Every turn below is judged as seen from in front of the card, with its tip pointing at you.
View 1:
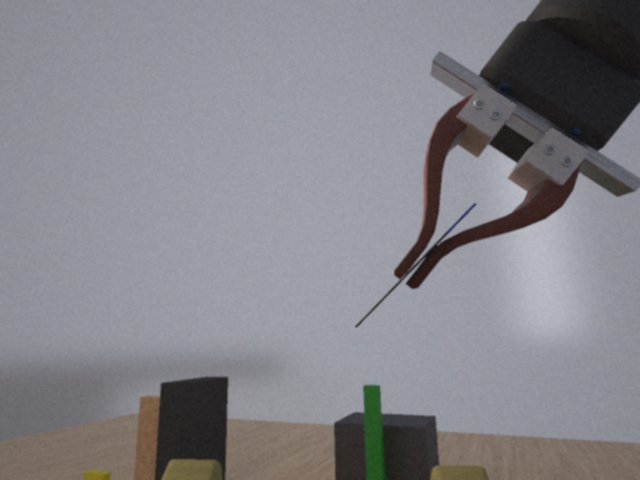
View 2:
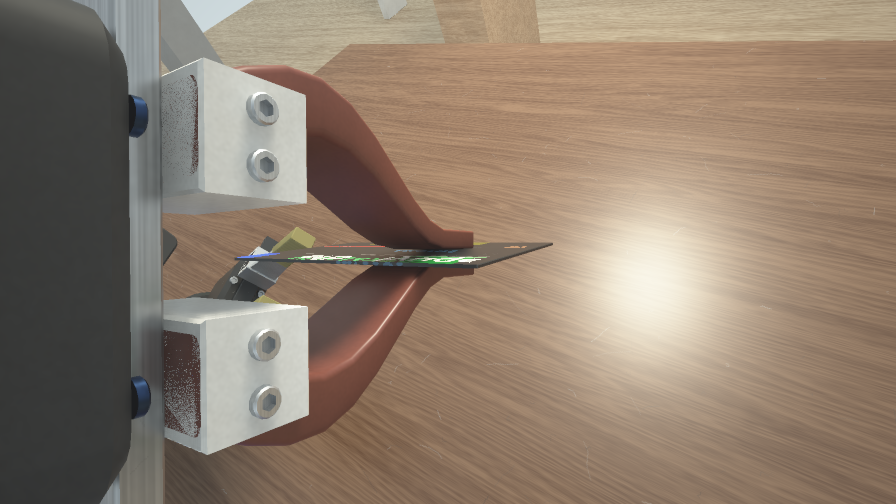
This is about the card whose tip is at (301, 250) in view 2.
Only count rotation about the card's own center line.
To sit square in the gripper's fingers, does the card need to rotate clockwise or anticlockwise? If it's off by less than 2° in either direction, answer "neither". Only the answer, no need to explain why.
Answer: anticlockwise
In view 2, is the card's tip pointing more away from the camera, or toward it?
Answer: away
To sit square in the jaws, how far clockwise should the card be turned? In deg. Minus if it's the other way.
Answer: -6
